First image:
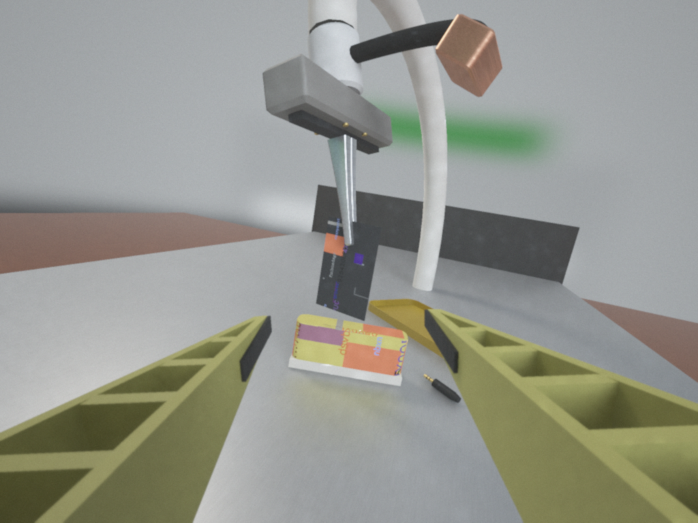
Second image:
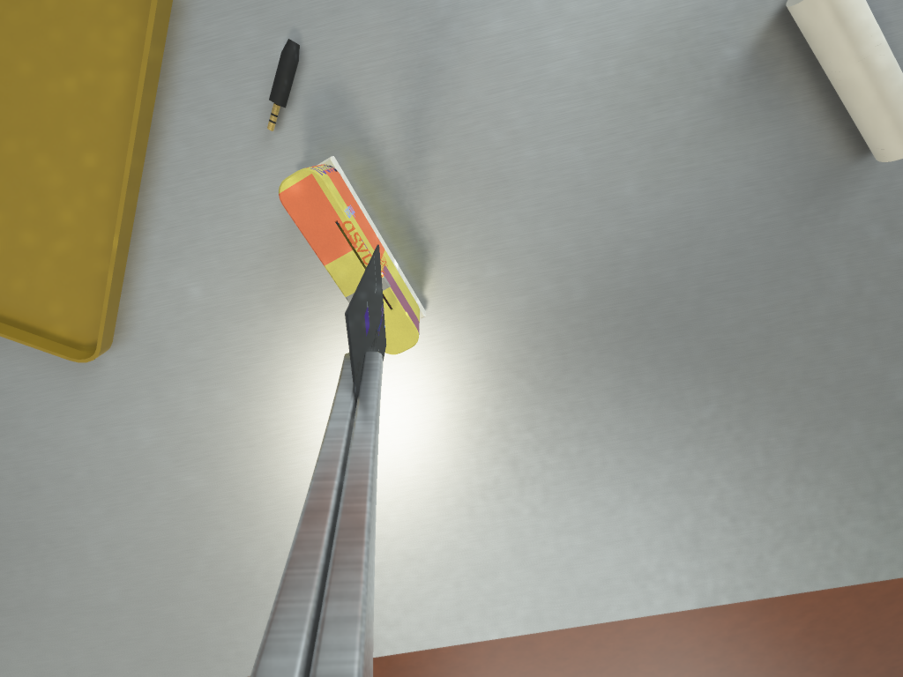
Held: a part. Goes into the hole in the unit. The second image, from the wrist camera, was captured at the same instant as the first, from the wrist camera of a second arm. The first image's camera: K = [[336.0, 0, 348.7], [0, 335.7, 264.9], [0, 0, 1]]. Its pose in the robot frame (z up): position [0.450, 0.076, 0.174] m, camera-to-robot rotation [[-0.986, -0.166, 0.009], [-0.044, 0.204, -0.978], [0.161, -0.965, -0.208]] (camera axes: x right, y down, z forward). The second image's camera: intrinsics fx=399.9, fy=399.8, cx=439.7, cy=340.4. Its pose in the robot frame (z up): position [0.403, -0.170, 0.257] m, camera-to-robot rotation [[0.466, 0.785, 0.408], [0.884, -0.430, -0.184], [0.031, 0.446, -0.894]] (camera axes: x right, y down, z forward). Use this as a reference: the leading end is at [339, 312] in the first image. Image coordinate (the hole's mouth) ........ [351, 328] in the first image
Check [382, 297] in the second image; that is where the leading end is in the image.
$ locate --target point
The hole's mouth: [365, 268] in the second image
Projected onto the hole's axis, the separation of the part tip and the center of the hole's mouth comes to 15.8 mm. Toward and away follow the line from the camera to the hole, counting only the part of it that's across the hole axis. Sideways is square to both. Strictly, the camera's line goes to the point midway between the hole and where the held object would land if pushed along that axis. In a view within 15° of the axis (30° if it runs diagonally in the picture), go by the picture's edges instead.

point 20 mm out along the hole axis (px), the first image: [354, 309]
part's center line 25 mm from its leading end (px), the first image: [343, 286]
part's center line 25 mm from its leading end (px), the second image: [376, 316]
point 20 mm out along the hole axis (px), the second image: [359, 279]
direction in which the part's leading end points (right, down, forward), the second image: [-0.03, -0.45, 0.89]
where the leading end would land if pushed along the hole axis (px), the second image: [385, 287]
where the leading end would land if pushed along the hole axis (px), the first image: [336, 327]

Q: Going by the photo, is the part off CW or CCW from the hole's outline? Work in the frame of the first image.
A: It's off 28° CW.

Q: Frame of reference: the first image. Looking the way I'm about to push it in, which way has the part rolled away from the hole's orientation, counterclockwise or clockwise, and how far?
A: Clockwise, 28°.

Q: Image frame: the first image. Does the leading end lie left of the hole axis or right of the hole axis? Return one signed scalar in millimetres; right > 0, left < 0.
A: -14.1

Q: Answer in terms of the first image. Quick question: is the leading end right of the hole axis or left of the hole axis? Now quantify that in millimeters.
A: 14.1 mm left

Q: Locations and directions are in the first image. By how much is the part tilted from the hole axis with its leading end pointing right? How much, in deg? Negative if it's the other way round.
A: 0

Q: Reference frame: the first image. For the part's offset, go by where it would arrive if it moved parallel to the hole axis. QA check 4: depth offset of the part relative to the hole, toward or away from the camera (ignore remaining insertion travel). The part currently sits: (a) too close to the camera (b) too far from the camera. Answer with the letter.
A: a

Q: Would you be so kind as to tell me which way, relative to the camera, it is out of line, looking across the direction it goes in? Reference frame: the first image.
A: Toward the camera
